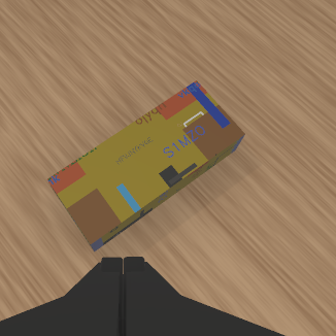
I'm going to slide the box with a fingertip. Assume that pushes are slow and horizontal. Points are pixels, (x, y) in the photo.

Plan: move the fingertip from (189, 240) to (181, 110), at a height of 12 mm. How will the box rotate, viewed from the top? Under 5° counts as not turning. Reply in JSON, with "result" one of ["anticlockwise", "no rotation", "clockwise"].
{"result": "anticlockwise"}
